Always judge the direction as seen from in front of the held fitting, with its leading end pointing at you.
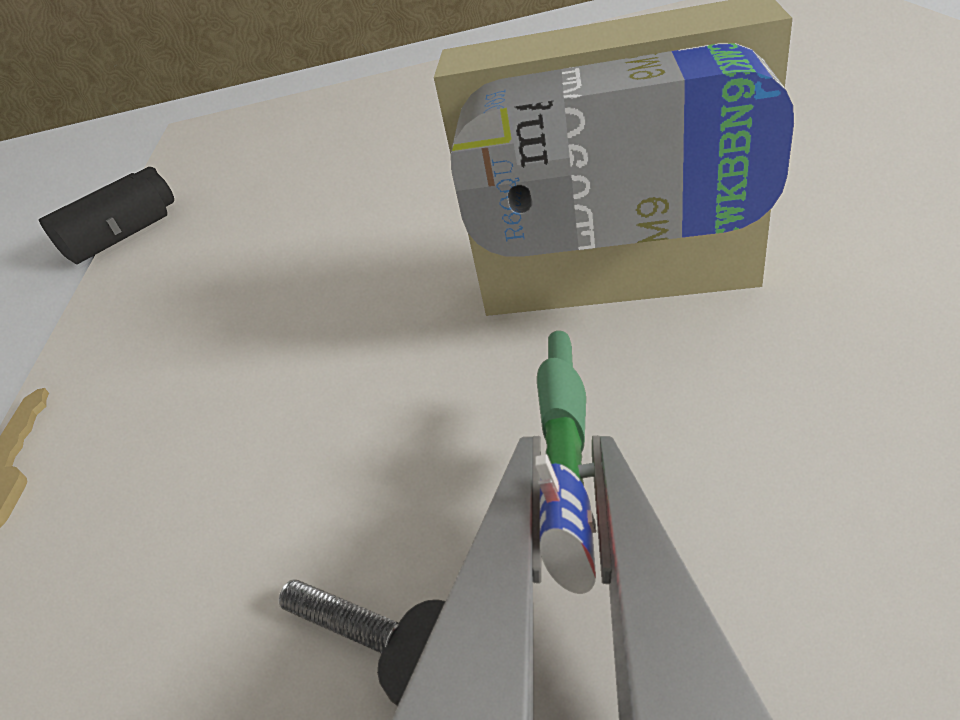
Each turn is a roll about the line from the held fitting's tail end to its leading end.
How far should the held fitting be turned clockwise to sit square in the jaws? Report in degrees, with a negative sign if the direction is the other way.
-14
